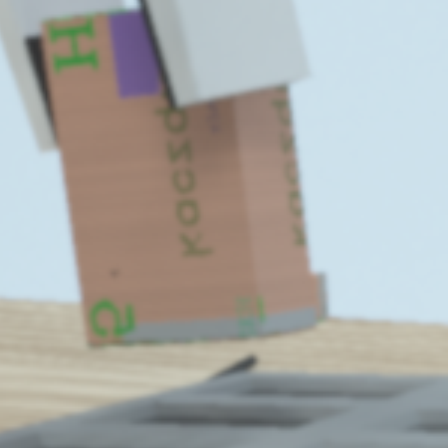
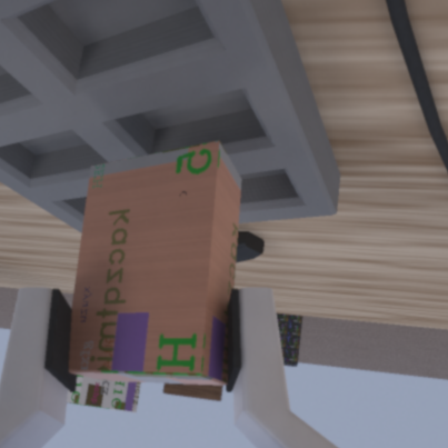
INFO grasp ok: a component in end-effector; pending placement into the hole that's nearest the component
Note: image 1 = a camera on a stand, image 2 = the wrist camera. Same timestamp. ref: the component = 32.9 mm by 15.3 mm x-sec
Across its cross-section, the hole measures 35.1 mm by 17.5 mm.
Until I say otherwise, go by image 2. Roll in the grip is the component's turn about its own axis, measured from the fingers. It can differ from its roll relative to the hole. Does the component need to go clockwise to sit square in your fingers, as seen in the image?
Yes

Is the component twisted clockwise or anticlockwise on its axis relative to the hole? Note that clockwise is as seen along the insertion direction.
Clockwise

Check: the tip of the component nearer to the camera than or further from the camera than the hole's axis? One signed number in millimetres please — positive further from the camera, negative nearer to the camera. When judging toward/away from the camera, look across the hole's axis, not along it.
-3.7

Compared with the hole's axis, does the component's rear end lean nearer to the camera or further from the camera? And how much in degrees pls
2 degrees nearer

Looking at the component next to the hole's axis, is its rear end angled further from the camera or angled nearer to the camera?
Nearer

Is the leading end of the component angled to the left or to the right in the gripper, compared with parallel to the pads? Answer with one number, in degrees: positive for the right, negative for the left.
5
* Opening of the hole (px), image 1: (220, 414)
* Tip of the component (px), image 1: (203, 338)
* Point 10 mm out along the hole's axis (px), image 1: (215, 353)
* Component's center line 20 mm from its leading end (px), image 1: (186, 210)
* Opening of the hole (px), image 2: (188, 134)
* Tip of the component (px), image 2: (166, 171)
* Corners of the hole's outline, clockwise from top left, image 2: (112, 125), (240, 96), (265, 143), (149, 163)
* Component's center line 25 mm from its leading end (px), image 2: (156, 269)
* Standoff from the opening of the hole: 13.0 mm
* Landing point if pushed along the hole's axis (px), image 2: (174, 122)
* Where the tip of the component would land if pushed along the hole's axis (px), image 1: (209, 419)
